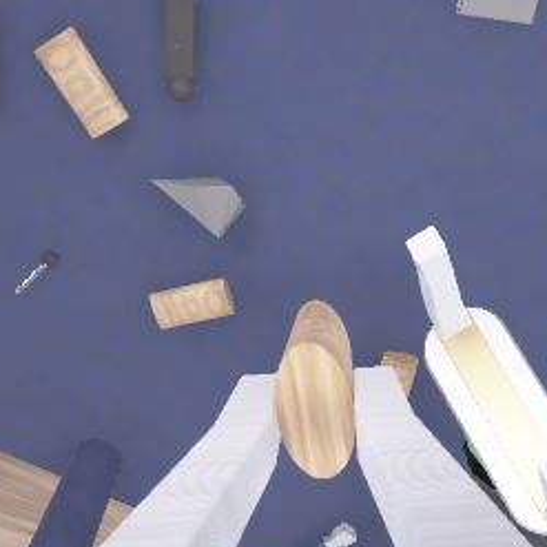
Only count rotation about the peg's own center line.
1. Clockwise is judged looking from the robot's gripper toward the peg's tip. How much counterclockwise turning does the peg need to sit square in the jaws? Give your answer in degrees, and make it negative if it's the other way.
-5
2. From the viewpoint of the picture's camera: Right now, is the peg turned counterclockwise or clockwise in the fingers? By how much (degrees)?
counterclockwise, 5 degrees
